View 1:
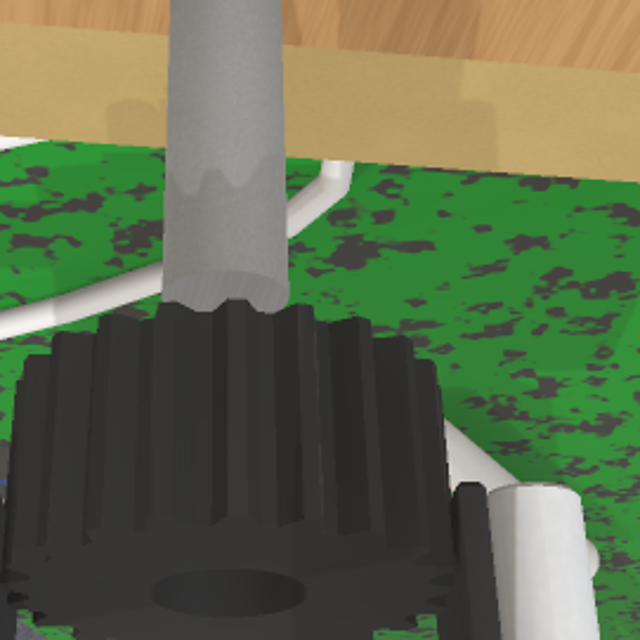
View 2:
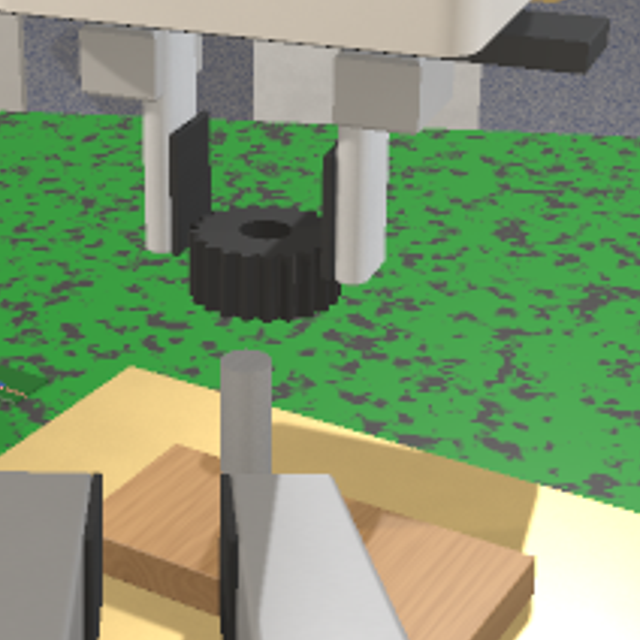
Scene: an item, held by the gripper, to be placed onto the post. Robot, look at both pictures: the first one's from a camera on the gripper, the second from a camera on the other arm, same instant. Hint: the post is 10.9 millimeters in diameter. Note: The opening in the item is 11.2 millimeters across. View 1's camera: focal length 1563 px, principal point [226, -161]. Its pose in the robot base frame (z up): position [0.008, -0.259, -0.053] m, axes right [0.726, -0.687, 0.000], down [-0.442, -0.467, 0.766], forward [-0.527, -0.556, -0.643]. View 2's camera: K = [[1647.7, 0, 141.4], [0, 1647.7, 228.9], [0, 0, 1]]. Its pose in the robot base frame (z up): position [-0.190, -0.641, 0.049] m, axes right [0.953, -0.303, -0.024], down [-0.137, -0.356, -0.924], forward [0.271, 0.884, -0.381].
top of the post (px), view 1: [225, 297]
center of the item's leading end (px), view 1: [228, 392]
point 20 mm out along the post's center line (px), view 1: [225, 545]
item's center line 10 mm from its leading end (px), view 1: [228, 529]
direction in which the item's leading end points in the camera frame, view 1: [0.00, -0.75, 0.66]
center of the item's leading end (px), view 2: [264, 292]
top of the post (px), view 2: [246, 360]
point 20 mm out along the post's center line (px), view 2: [246, 273]
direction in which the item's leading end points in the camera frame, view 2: [0.01, 0.93, 0.36]
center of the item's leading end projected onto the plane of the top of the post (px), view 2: [264, 342]
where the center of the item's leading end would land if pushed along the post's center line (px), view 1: [228, 247]
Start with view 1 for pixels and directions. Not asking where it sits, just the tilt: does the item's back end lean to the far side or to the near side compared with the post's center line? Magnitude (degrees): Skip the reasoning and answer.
2° to the near side
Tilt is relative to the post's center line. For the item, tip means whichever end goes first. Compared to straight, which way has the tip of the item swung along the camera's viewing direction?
Away from the camera
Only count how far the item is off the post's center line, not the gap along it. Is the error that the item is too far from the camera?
No
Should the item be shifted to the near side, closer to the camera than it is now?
No
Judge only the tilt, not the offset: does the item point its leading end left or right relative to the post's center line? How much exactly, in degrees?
0°
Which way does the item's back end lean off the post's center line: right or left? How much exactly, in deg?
0°
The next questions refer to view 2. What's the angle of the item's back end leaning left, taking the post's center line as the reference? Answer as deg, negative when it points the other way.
-1
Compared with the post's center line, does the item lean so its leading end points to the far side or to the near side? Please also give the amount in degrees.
1° to the near side
